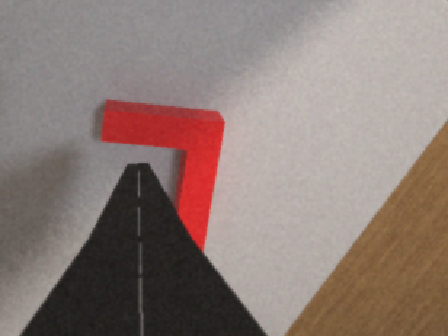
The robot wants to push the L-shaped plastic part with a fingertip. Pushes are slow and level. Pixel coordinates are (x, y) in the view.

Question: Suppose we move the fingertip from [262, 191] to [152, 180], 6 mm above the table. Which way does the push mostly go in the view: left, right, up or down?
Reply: left

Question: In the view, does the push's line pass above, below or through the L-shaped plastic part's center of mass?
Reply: Below it

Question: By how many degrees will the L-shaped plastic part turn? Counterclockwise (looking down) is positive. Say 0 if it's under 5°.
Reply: -30
